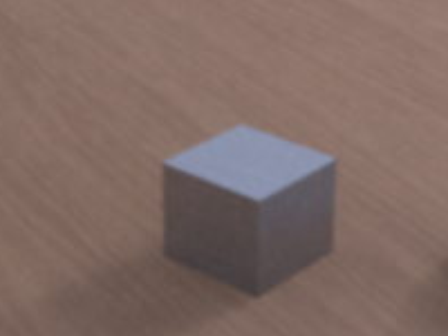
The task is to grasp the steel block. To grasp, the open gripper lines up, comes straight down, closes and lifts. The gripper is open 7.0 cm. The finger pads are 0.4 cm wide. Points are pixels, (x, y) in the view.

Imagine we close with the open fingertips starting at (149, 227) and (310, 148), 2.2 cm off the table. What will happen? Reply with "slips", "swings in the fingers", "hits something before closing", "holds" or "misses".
holds
